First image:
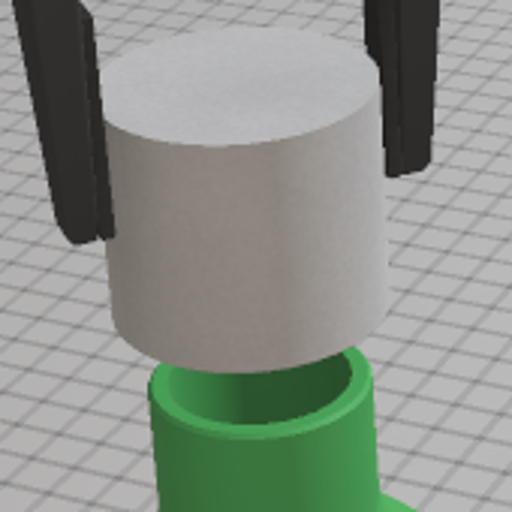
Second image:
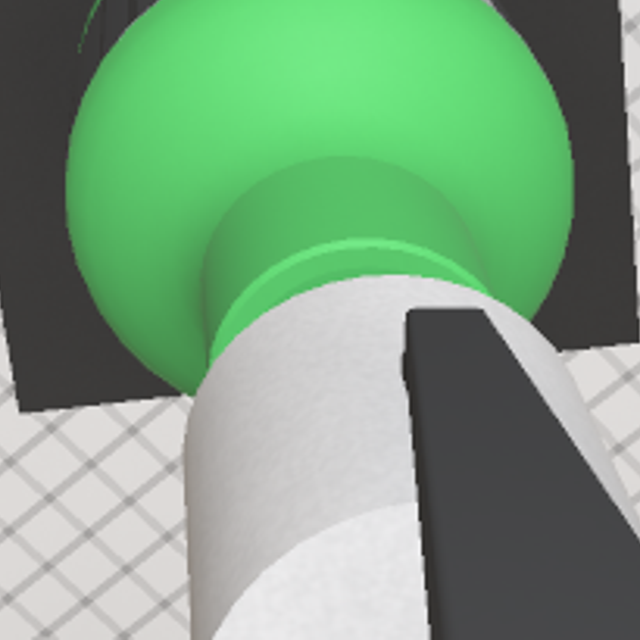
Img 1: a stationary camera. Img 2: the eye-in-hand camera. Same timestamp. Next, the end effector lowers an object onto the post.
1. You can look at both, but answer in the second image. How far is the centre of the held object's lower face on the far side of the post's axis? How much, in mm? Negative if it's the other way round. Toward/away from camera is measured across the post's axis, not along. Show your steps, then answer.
The second image: leading end at (384, 456), post at (363, 382)
The first image: leading end at (251, 305), post at (259, 376)
Let g be the gap along the axis, d the offset away from the second image's camera, and s the offset to the right in the second image
s ≈ 0.3 mm
In the second image it looks 6.1 mm out along the axis: 0.54 g + 0.84 d = 6.1
In the first image it looks 8.7 mm out along the axis: 0.87 g - 0.25 d - 0.43 s = 8.7
Solving: g = 10.3 mm, d = 0.6 mm
Final answer: 0.6
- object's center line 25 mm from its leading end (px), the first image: (237, 117)
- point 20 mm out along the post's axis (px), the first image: (248, 232)
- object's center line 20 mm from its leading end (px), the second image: (425, 621)
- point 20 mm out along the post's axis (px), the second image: (397, 524)
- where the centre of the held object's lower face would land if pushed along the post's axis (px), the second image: (367, 386)
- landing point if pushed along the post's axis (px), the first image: (257, 379)
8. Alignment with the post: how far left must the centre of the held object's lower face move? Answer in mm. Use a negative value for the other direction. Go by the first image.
-0.3
